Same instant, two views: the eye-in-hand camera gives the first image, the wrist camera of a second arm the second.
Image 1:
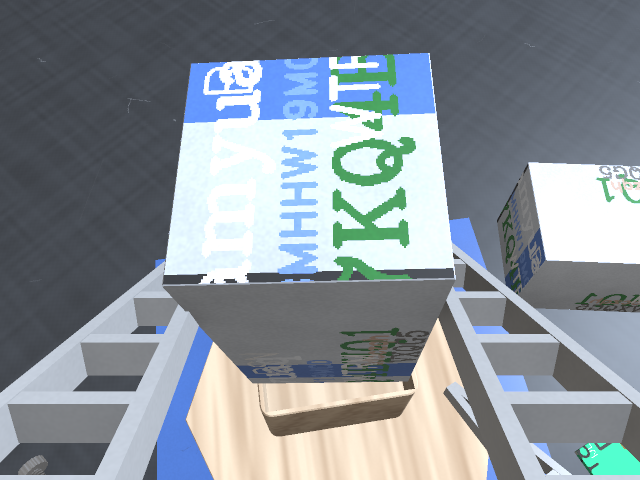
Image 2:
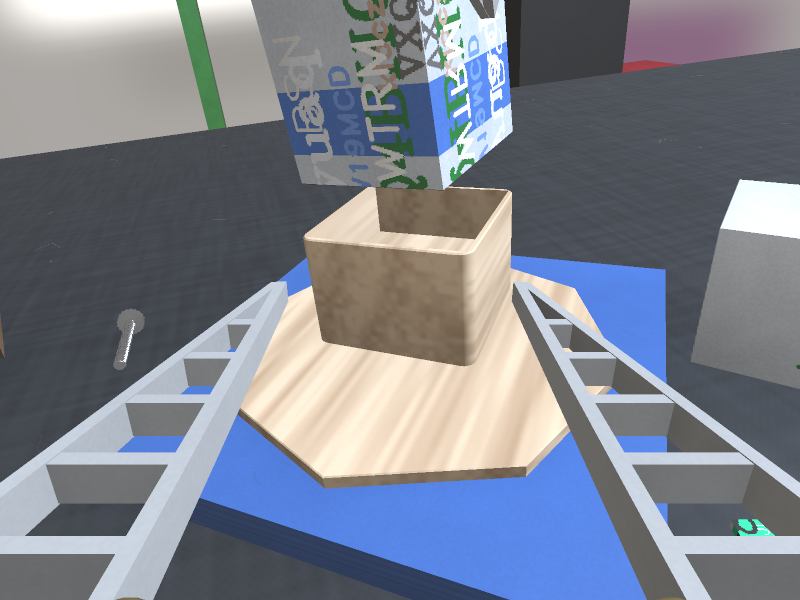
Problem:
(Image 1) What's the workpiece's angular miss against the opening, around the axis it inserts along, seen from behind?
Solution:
9 degrees clockwise

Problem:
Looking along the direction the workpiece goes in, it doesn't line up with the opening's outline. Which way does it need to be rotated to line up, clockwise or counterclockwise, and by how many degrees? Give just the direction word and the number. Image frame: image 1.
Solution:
counterclockwise 9

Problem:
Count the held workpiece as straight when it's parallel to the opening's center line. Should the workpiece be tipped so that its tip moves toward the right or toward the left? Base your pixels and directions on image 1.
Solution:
Its tip should move toward the left.

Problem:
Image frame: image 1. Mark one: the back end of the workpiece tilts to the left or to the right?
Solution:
left

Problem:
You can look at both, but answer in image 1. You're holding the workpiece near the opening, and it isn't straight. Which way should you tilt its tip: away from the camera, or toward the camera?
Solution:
toward

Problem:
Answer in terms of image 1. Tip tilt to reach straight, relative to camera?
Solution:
4° toward the camera.

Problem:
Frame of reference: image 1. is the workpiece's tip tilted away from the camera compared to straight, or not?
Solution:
yes

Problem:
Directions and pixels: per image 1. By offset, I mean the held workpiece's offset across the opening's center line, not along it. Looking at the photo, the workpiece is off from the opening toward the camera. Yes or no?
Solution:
No
